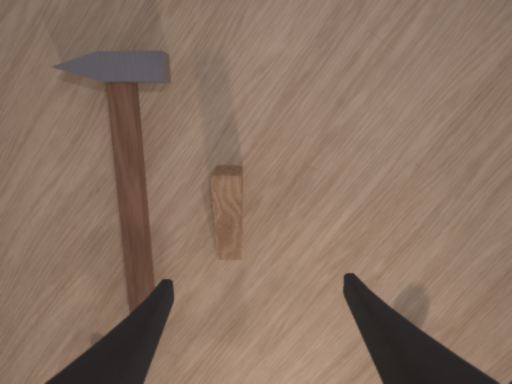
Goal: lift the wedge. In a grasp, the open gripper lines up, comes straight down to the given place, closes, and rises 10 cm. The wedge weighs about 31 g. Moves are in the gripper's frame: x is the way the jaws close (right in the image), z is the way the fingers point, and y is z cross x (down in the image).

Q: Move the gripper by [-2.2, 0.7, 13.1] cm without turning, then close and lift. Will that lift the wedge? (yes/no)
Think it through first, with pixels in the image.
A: Open fingertips: [184, 213] and [272, 210]
Their height above the table: 3.9 cm
Way in: clear.
Between the pads: nothing. They close 0.3 cm short of it.
Answer: no
